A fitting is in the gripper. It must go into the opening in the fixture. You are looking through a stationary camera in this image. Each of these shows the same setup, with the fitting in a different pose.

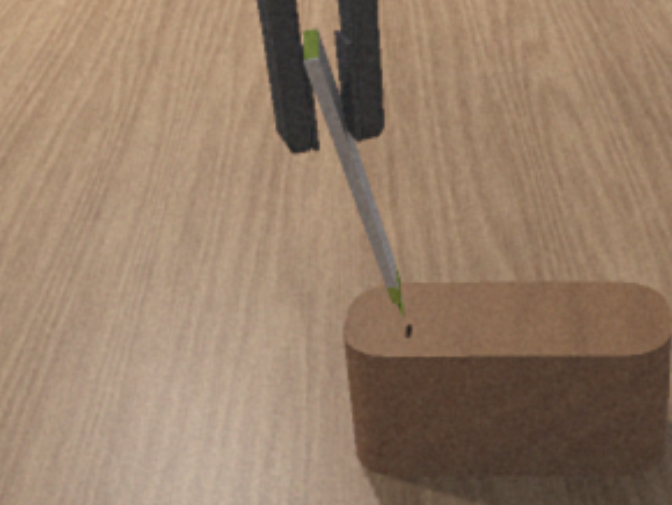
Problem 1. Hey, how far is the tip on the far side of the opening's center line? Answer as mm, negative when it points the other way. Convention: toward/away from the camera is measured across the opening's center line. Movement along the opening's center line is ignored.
-5
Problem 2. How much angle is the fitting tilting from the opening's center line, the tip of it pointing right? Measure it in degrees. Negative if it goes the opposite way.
8
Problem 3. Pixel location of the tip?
[404, 312]
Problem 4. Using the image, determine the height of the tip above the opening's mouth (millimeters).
8 mm

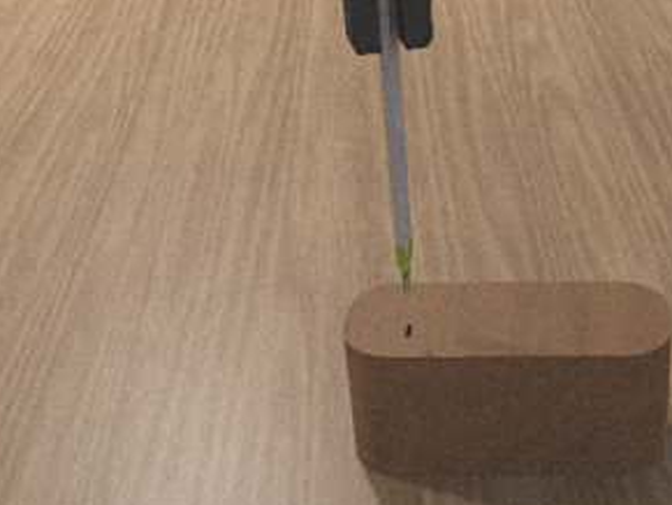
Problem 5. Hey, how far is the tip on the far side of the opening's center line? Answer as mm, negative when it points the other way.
1
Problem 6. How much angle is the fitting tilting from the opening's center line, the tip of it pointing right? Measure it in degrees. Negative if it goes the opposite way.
0
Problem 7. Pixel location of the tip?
[407, 294]
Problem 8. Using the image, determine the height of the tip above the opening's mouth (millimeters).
8 mm

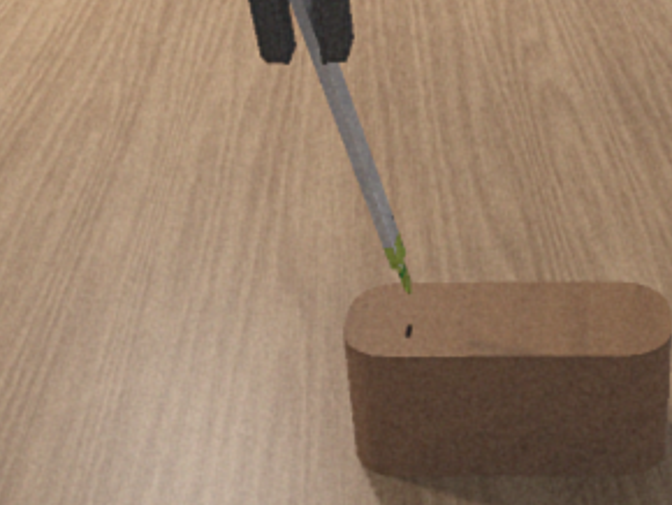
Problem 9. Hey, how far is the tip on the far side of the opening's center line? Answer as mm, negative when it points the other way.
0
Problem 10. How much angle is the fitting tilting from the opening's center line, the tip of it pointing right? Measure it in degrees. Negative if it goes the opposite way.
13
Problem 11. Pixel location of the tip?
[410, 292]
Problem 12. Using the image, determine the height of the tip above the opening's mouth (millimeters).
9 mm

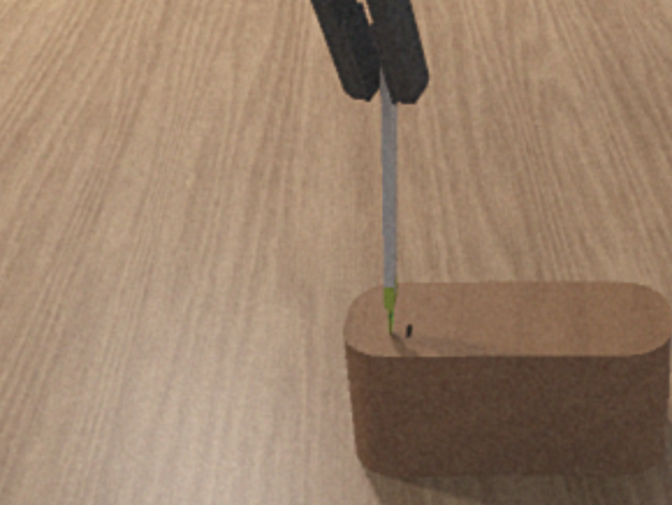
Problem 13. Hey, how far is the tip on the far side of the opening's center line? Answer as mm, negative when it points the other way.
-1
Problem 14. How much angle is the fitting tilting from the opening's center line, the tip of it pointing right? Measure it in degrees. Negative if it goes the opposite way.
-4
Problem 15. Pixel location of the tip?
[391, 333]
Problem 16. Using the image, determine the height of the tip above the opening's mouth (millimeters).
0 mm

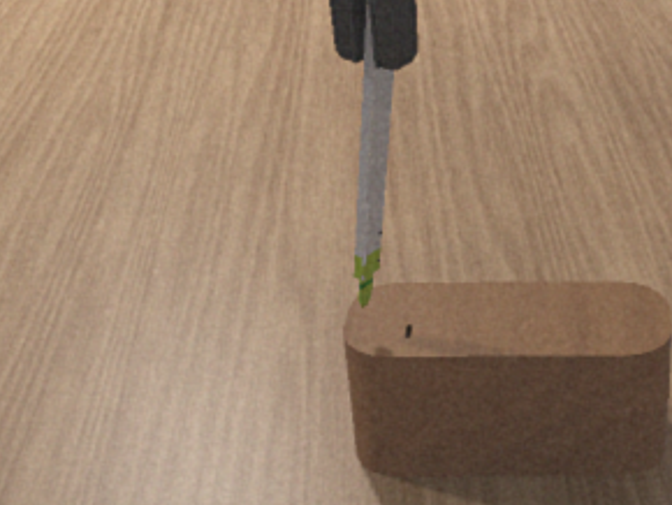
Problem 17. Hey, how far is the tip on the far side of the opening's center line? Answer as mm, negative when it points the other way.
2
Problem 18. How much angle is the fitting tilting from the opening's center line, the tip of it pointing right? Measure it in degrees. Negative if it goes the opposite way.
-7
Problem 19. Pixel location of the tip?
[364, 306]
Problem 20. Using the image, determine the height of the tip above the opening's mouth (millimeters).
6 mm

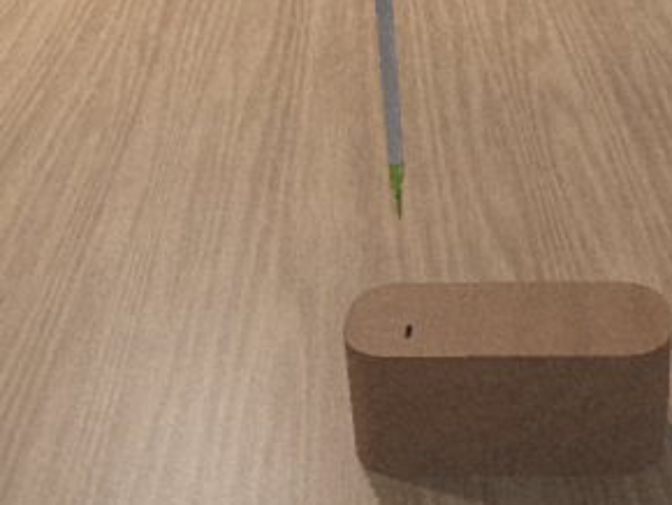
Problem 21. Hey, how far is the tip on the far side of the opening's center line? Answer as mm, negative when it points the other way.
0
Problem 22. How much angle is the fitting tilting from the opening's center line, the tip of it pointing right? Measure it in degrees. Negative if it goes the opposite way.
0
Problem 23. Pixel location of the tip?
[400, 217]
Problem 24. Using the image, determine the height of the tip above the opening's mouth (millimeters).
26 mm

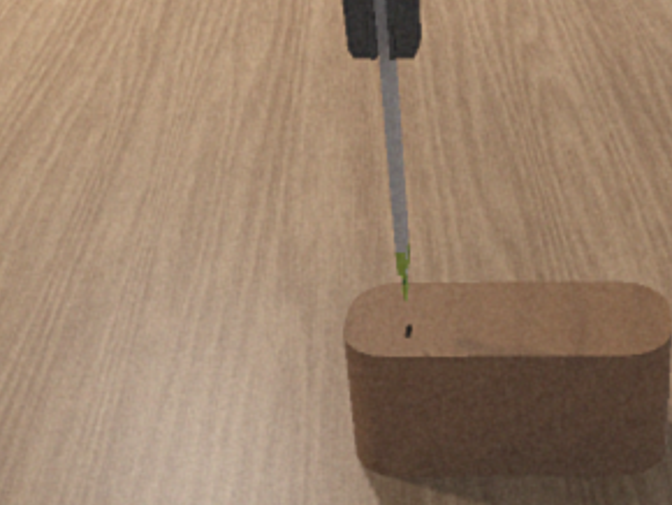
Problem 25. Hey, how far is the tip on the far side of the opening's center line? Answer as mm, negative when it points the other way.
0
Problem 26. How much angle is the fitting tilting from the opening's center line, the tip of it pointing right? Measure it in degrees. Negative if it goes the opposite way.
0
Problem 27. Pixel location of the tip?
[406, 300]
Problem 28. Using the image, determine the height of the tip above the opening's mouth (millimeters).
7 mm

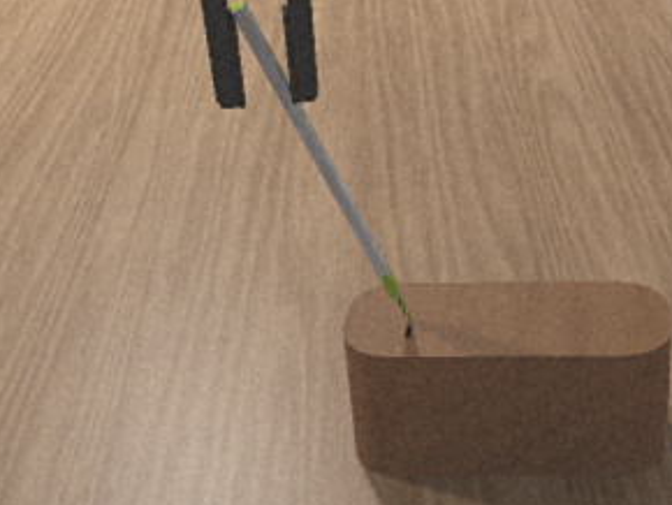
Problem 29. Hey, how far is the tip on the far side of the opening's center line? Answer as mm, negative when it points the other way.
4
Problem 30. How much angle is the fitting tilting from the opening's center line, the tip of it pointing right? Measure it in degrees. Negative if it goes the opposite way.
21
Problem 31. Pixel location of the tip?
[410, 319]
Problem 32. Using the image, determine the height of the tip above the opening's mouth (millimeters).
0 mm
